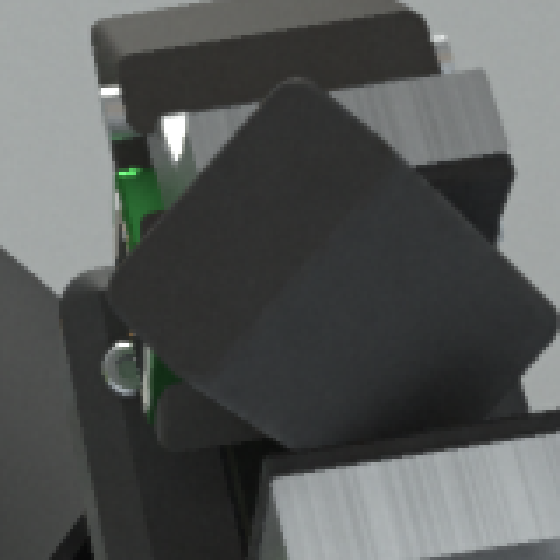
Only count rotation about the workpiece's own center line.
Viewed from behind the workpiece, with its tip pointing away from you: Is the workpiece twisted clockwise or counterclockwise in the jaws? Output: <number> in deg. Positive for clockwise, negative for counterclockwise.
31.5

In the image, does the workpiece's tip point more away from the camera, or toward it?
toward

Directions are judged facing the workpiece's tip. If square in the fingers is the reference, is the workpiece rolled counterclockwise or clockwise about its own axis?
counterclockwise

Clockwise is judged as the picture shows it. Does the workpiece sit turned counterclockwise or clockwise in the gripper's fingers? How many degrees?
31.5° counterclockwise
